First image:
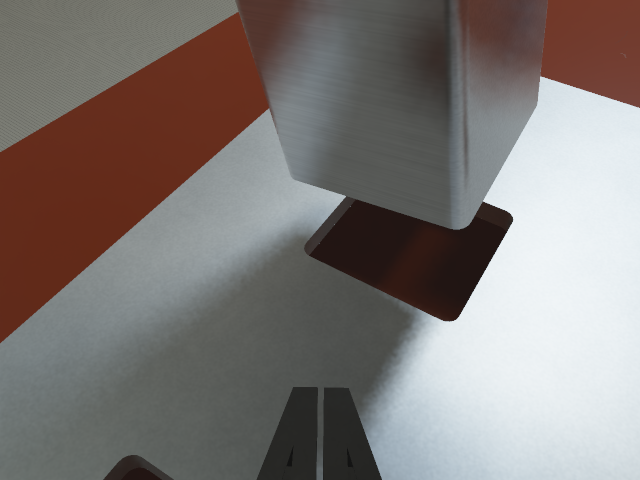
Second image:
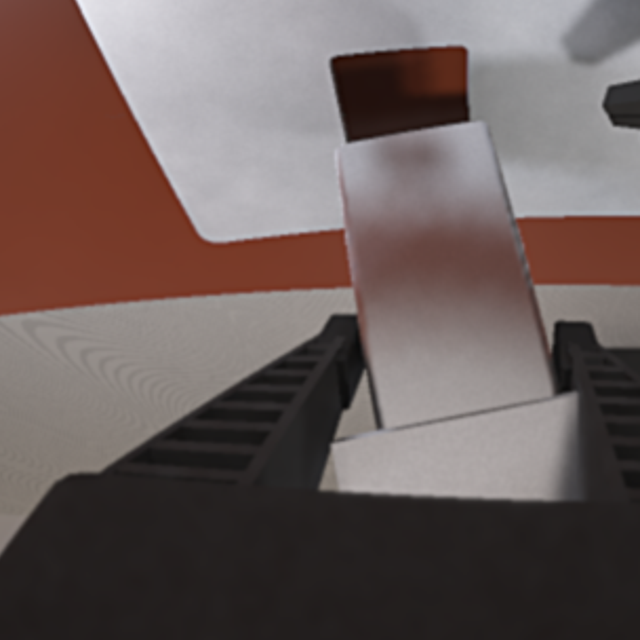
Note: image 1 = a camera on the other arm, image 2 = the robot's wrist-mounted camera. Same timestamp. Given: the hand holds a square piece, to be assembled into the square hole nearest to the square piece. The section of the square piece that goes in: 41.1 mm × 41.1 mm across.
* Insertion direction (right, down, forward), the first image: [-0.02, 0.67, 0.74]
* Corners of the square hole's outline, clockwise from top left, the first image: (378, 159), (516, 215), (453, 326), (299, 251)
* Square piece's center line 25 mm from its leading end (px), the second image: (430, 248)
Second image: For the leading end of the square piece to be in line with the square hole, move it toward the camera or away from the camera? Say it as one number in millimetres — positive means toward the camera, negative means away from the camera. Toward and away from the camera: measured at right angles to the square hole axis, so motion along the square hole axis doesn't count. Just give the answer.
2.0
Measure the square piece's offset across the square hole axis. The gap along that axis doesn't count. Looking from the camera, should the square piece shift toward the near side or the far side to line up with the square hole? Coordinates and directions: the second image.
Near side
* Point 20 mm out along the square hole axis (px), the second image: (403, 143)
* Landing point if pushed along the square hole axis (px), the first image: (397, 237)
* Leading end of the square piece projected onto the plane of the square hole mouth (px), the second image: (414, 106)
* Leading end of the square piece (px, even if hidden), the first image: (413, 140)
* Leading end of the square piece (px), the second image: (415, 174)
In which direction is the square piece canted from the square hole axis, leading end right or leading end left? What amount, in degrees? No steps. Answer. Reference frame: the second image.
Left, 8.7°
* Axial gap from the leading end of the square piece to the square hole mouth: 31.2 mm
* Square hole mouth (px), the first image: (411, 232)
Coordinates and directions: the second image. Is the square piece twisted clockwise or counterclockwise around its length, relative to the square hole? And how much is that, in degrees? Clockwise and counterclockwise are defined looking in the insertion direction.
0.0°
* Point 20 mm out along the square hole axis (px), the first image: (422, 174)
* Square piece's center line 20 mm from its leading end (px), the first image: (406, 62)
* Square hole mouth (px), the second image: (403, 101)
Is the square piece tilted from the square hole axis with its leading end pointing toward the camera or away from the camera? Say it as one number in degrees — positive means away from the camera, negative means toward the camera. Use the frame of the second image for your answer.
-8.2
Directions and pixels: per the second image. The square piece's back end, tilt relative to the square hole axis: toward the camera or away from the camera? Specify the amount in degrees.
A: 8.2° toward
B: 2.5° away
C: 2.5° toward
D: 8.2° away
D
